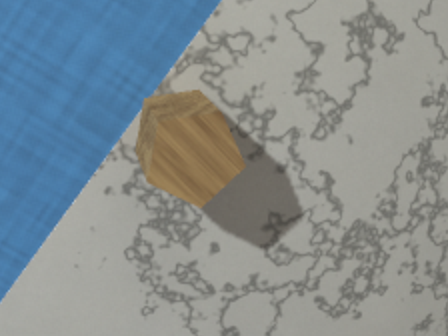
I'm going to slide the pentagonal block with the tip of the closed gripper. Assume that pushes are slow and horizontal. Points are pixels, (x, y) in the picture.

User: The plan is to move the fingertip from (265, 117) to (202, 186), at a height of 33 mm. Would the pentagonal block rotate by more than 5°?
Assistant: Yes
